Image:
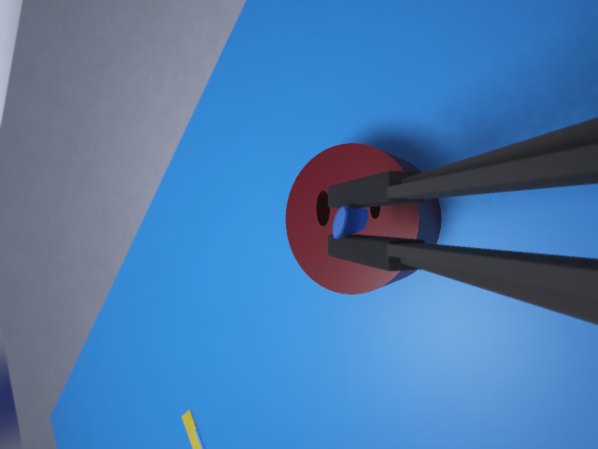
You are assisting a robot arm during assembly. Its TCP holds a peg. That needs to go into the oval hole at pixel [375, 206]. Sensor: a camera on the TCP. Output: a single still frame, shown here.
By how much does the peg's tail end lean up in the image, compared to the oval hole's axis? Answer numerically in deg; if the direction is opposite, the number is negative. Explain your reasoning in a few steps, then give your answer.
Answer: Tip at [363, 220]
30 mm back along its center line: [350, 221]
If it were straight, that would be at [329, 219]
The difference has a component of 0.0 px down in the image
At about 2.54 px/mm, that's 0.0 / 2.54 = 0.0 mm
Its tail end leans asin(0.0 / 30) = 0° that way
So: 0
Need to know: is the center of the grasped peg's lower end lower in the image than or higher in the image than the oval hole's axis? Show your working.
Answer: Tip at [363, 220], oval hole at [375, 206]
Gap along the axis ≈ 25.2 mm
Pushed straight in, it lands at [384, 220]
Its miss has a component of 12.9 px down in the image
Scale that way ≈ 1.85 px/mm
Offset = 12.9 / 1.85 = 7.0 mm
So: lower
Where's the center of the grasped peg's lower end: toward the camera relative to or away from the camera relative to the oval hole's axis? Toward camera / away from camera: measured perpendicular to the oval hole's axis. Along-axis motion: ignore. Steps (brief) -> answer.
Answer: Tip at [363, 220], oval hole at [375, 206]
Gap along the axis ≈ 25.2 mm
Pushed straight in, it lands at [384, 220]
Its miss has a component of 10.3 px toward the camera
Scale that way ≈ 1.74 px/mm
Offset = 10.3 / 1.74 = 5.9 mm
So: toward
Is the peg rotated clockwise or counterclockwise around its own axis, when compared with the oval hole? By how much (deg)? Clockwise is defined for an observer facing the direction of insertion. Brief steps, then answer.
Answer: Across its tip, its midline runs from [360, 229] to [366, 210]
Matched to the oval hole, that would run from [363, 230] to [363, 209]
So it's rolled about 16° clockwise
So: clockwise, 16°
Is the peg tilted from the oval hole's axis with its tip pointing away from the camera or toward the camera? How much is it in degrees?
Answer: away, 17°
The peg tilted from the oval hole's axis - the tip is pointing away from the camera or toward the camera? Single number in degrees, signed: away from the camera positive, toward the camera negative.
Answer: 17
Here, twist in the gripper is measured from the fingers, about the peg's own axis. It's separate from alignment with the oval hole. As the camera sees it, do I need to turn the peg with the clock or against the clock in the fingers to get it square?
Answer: against
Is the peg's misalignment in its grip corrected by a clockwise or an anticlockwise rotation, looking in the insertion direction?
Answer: Anticlockwise
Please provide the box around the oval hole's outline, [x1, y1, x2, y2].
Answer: [370, 195, 380, 218]
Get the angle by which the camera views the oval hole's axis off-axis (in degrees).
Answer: 25°
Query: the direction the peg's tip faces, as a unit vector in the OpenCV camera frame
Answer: [0.35, -0.02, 0.94]
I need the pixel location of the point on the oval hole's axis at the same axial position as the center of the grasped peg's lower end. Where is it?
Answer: [352, 204]
